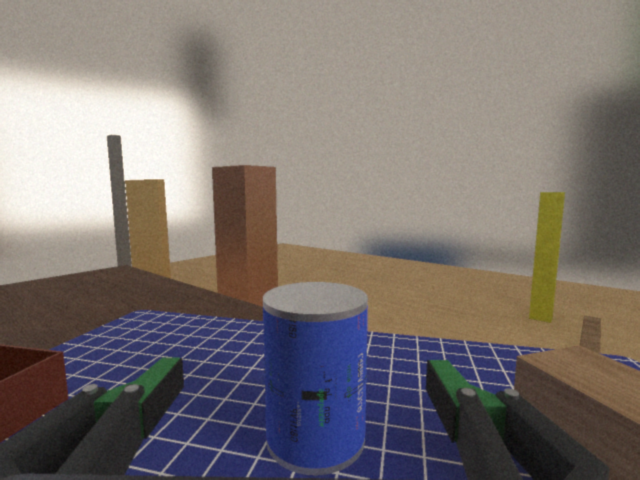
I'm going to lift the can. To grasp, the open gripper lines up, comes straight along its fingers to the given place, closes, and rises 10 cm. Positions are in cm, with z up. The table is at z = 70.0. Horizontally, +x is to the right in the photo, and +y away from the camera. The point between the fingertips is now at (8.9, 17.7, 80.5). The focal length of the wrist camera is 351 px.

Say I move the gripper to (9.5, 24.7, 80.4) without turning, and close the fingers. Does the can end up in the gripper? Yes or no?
No

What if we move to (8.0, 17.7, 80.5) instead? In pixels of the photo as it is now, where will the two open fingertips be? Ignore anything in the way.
(164, 372) and (406, 374)

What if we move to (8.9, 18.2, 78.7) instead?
(189, 403) and (421, 406)

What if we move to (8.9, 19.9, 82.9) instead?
(197, 303) and (414, 305)

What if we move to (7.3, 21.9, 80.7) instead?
(184, 329) and (375, 330)

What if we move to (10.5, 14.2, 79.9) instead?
(192, 442) and (504, 446)

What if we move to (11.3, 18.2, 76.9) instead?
(242, 437) and (471, 440)

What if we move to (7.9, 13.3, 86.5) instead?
(80, 261) and (446, 262)
